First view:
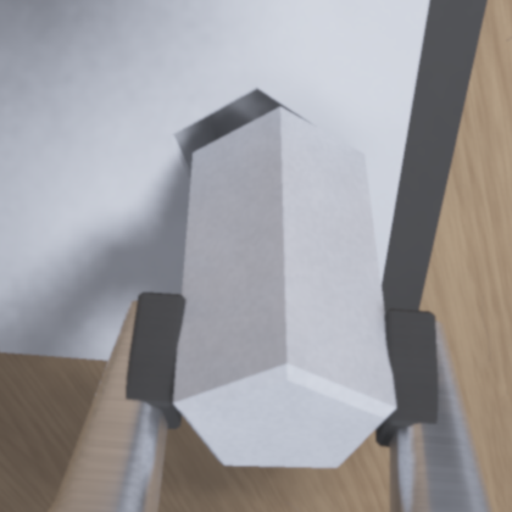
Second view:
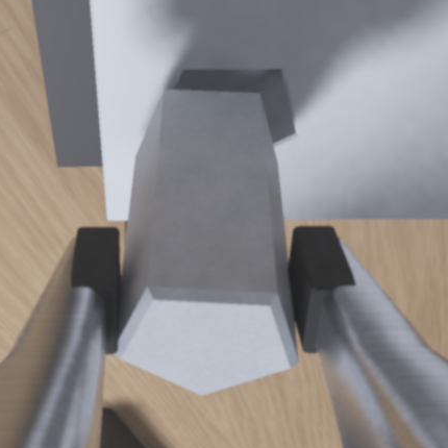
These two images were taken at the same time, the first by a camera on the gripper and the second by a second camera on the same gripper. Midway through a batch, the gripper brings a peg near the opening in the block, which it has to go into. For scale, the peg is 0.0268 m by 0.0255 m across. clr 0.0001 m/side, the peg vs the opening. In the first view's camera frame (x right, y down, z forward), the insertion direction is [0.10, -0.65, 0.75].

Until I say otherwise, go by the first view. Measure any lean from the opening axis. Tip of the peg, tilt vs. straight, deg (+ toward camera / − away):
6°

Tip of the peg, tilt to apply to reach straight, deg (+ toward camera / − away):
-6°

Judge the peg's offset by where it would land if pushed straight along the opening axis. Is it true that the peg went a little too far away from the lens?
No

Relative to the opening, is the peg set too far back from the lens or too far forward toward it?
Too far forward toward the lens, 2.0 mm.
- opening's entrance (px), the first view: (255, 162)
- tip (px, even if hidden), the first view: (277, 167)
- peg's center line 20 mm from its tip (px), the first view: (279, 266)
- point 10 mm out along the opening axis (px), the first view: (251, 202)
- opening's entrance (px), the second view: (227, 118)
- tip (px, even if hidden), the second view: (207, 137)
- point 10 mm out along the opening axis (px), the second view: (231, 158)
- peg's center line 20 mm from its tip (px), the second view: (207, 215)
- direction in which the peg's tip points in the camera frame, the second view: [0.06, -0.69, 0.72]
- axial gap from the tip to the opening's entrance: 3.2 mm
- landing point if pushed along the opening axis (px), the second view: (206, 125)
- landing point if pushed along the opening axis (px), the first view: (278, 154)

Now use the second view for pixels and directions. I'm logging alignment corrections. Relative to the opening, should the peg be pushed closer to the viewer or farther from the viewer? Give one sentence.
It should be pushed closer to the viewer.
